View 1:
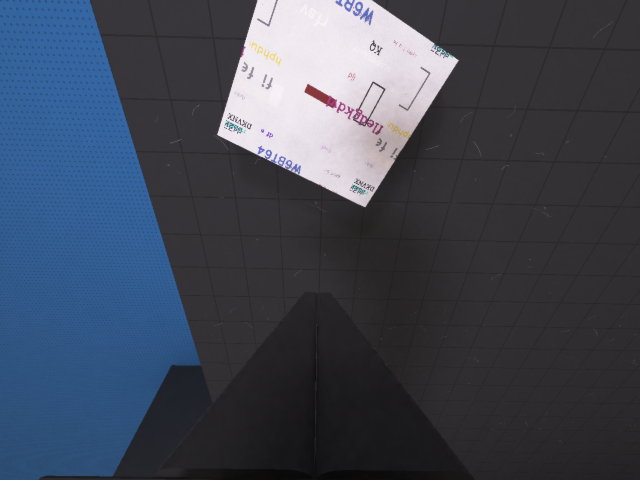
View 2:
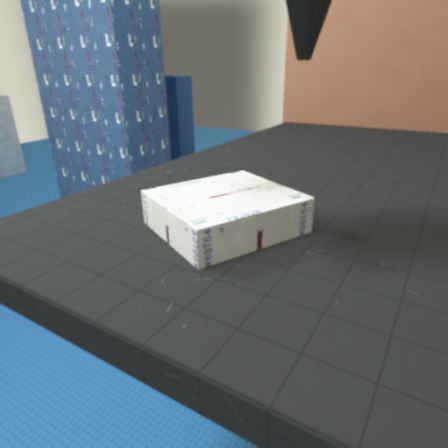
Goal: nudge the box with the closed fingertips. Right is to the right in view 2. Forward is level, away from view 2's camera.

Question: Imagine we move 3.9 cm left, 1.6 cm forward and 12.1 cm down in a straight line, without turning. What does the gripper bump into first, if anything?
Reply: The box
